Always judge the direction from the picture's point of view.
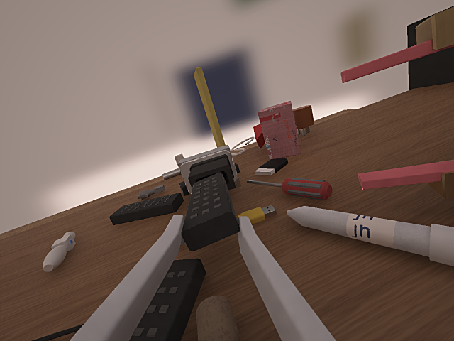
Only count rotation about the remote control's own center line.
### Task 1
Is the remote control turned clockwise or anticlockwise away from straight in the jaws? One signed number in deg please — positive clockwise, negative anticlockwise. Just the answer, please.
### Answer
-26
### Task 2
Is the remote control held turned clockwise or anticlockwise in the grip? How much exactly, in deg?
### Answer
anticlockwise, 26 deg
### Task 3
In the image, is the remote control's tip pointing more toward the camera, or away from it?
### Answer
away
